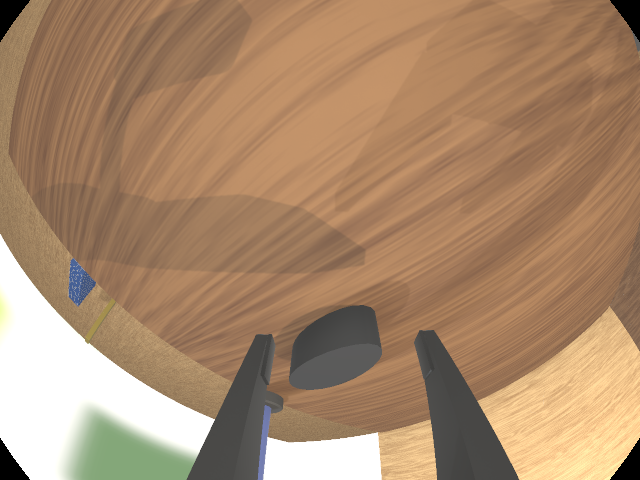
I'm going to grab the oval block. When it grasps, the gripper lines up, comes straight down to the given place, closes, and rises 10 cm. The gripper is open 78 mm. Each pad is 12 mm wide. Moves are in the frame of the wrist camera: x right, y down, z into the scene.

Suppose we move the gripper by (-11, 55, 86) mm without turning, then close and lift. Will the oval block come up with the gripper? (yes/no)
no

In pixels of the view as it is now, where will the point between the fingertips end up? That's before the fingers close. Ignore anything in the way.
(323, 355)

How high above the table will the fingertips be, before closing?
23 mm

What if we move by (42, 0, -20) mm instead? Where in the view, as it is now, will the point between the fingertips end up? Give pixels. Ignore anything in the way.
(435, 349)

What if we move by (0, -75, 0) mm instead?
(348, 196)

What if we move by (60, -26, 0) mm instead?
(451, 288)

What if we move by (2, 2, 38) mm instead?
(344, 320)

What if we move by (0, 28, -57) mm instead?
(358, 458)

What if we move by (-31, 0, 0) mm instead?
(288, 340)

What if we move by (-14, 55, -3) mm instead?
(320, 419)

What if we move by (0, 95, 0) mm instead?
(340, 452)
